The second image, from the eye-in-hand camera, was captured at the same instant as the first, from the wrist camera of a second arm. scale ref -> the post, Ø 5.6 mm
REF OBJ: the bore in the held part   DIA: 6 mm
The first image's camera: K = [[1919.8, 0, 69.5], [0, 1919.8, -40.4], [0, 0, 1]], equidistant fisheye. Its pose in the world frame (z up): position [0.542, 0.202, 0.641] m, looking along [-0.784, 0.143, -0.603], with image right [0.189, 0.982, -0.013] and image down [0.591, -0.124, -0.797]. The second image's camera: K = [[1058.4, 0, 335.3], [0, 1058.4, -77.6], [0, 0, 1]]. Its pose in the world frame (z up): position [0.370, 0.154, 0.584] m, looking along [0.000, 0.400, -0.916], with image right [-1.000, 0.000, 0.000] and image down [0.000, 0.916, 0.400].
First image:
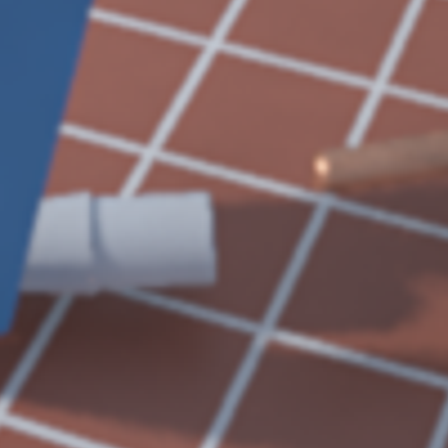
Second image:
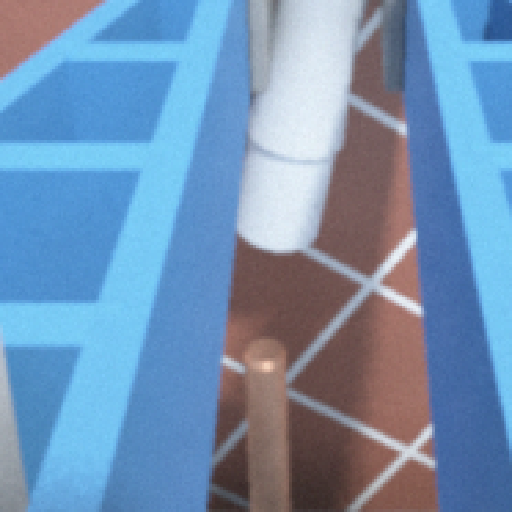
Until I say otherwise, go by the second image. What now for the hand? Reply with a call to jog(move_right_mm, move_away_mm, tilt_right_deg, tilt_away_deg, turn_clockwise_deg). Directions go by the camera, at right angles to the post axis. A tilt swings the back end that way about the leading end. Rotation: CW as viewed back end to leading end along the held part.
jog(-2.0, -9.5, -11, -2, 0)
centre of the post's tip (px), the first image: [315, 174]
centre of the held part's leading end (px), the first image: [212, 237]
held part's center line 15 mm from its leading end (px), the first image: [93, 243]
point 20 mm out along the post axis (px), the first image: [157, 198]
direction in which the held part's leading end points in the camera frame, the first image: [1.00, -0.05, -0.04]
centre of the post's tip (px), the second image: [264, 349]
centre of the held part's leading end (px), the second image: [275, 225]
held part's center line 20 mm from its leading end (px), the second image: [301, 99]
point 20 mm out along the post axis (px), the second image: [260, 229]
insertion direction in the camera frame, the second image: [0.00, 0.92, 0.40]
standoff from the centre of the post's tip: 12.5 mm
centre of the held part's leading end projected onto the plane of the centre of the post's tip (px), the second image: [277, 297]
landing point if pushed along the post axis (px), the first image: [307, 222]
